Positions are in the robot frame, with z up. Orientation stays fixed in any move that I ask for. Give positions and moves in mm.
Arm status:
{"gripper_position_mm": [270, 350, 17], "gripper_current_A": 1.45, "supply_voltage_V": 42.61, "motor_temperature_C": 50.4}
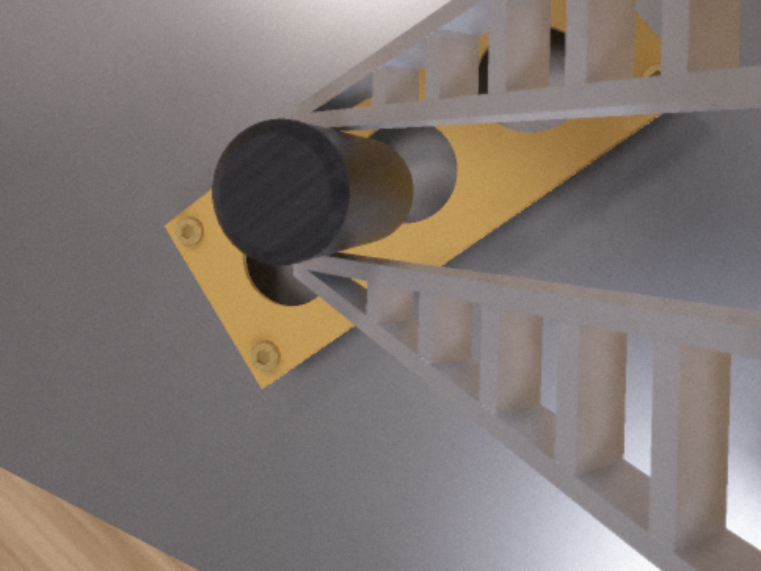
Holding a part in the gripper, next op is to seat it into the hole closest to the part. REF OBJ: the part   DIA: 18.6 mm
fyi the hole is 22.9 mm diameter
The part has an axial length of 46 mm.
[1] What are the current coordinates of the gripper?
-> [270, 350, 17]
